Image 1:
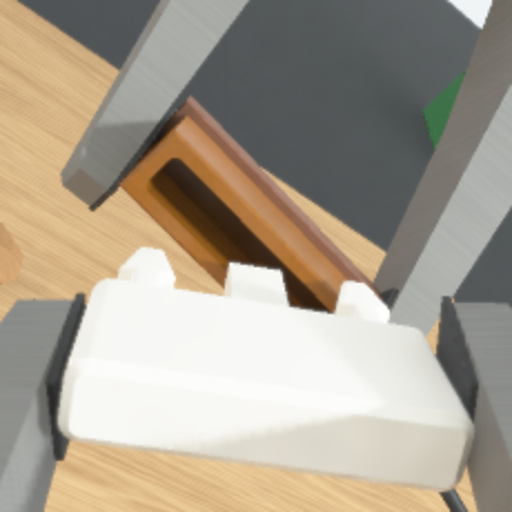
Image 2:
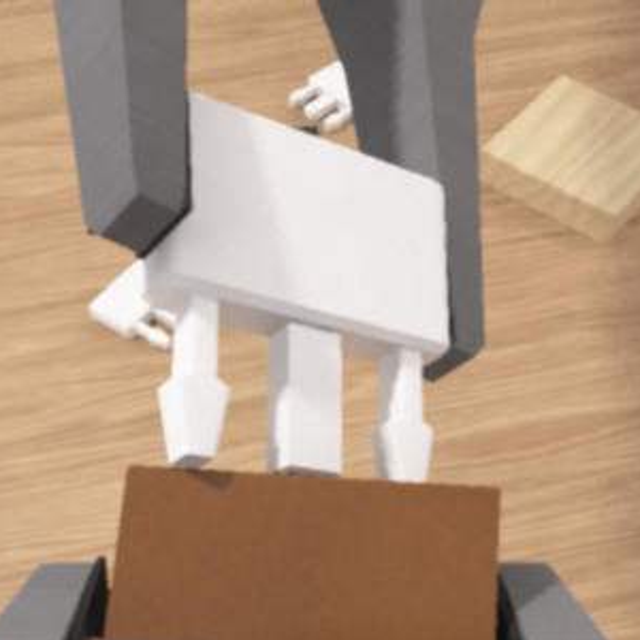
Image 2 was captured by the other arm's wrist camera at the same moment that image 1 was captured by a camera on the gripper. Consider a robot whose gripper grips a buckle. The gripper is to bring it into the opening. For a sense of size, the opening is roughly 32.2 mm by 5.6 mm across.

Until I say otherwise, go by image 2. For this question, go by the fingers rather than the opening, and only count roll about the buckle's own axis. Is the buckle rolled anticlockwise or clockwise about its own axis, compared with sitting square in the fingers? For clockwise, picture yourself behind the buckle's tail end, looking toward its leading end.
clockwise
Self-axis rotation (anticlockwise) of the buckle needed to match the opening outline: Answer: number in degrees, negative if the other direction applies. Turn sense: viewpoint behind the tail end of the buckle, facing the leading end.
-35
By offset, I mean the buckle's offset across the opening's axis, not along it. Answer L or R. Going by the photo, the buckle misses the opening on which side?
L
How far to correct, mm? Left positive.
-1.2 mm
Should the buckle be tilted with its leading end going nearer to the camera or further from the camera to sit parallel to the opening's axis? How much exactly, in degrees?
further, 1 deg
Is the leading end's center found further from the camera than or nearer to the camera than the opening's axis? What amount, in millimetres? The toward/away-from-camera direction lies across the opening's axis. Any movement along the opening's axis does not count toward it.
further, 1.7 mm
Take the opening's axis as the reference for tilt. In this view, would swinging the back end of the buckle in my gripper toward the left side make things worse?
Yes
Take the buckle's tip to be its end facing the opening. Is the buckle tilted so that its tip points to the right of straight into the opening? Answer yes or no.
yes
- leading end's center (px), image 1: (251, 283)
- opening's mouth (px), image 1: (253, 264)
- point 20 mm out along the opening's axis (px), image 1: (250, 313)
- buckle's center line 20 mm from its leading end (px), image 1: (259, 347)
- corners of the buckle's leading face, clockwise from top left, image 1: (138, 246), (367, 284), (359, 319), (132, 283)
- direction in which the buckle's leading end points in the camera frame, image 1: [-0.08, -0.29, 0.95]
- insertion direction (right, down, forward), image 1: [-0.02, -0.23, 0.97]
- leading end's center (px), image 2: (304, 479)
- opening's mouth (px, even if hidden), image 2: (314, 487)
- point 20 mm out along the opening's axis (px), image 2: (330, 305)
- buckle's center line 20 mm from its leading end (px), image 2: (304, 300)
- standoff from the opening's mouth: 1.2 mm
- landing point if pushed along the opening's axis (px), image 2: (303, 490)
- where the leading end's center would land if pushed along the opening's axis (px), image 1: (251, 281)
